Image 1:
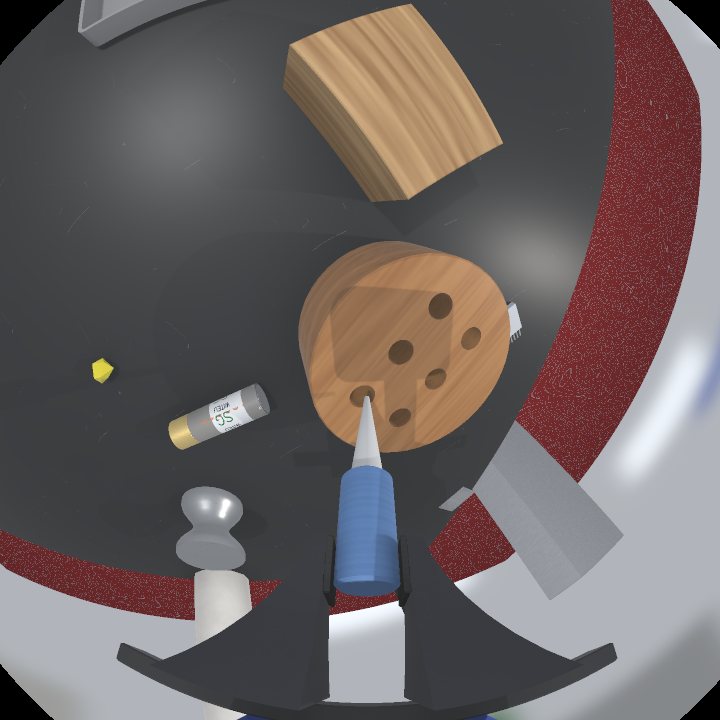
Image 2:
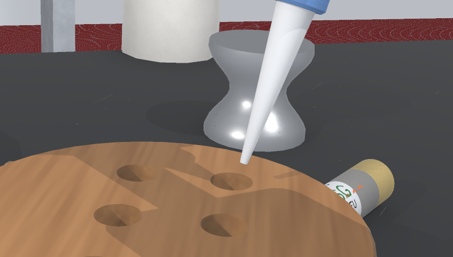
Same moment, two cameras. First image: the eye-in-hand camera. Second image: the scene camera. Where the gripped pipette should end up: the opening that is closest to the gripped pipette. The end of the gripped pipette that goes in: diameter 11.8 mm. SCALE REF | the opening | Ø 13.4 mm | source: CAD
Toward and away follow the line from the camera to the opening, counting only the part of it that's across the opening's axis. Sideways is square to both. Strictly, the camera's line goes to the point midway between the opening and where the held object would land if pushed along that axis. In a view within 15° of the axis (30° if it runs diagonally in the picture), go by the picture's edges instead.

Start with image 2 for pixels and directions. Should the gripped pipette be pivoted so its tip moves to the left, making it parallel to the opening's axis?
no

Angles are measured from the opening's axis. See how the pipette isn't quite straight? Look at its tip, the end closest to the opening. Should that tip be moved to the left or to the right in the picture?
Right

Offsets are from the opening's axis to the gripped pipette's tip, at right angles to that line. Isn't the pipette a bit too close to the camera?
Yes

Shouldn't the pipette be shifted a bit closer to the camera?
No

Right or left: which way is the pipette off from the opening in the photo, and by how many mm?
Right, 3.2 mm

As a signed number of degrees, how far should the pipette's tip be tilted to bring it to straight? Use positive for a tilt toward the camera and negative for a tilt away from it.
-11.1°

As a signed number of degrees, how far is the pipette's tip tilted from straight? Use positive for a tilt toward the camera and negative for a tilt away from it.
+11.1°
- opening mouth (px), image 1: (362, 396)
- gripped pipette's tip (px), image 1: (366, 397)
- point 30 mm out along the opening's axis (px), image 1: (383, 436)
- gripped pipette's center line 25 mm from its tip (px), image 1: (366, 433)
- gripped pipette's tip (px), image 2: (243, 163)
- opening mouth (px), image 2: (231, 181)
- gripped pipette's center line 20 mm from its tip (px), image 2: (264, 100)
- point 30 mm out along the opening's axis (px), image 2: (238, 88)
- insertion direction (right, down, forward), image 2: [-0.07, 0.94, 0.34]
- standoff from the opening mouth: 7.8 mm
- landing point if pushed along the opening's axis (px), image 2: (241, 186)
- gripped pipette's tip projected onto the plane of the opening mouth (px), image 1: (362, 389)

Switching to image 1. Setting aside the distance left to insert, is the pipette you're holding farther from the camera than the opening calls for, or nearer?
Nearer

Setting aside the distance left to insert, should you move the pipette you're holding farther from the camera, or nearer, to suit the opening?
Farther
